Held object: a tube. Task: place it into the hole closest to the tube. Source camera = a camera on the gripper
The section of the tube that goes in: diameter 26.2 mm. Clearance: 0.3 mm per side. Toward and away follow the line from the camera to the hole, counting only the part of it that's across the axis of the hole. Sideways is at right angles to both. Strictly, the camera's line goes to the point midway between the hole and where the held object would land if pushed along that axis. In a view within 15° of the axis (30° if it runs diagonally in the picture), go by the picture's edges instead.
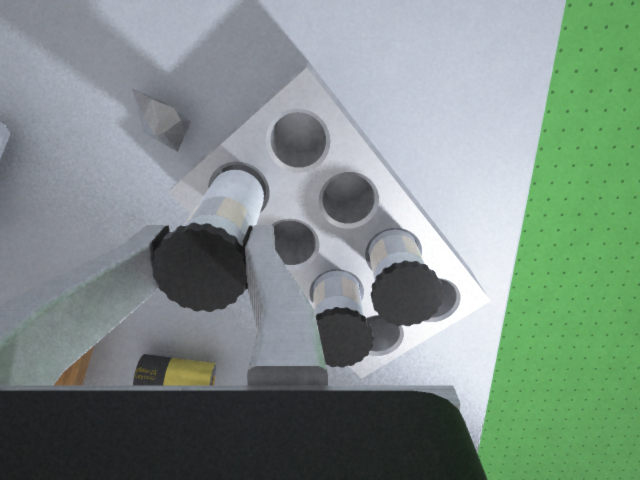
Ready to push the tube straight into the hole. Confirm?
Yes. It's lined up and straight, so push it straight in.
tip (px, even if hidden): x=237, y=194
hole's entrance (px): x=238, y=191
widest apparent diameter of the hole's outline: 54 px
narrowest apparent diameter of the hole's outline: 49 px
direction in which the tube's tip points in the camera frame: [0.00, -0.44, 0.90]
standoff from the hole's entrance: 4.3 mm
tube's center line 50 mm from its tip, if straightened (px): x=216, y=239
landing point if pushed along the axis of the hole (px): x=239, y=191
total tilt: 0.0°
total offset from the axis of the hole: 0.2 mm
